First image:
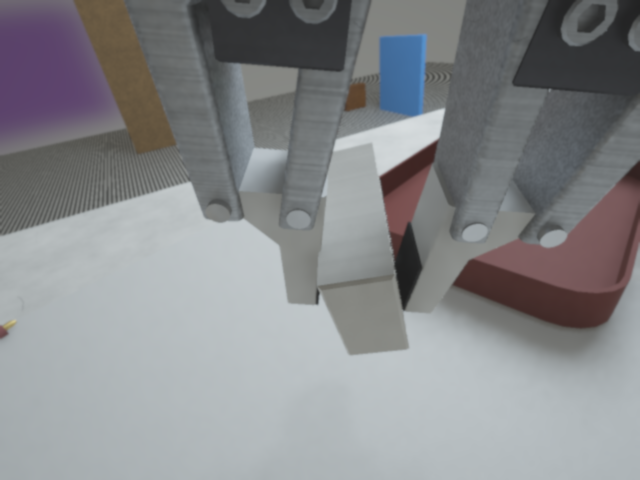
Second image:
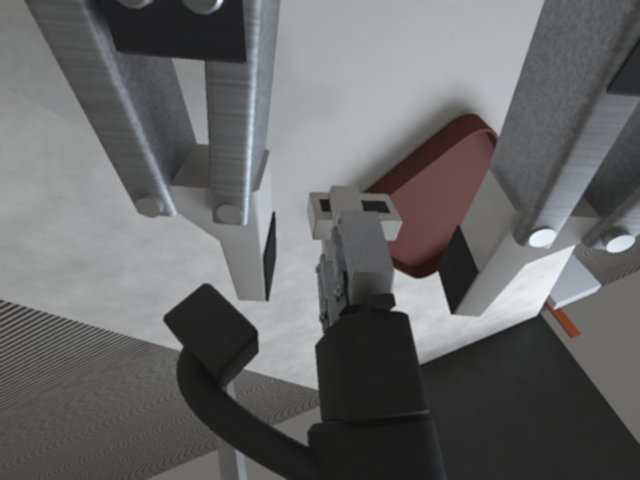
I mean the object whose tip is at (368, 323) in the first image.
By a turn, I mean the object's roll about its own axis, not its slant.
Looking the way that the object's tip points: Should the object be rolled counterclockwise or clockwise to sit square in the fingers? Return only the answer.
counterclockwise

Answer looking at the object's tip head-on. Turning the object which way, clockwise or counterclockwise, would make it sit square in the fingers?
clockwise

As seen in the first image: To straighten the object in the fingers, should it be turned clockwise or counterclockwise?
clockwise
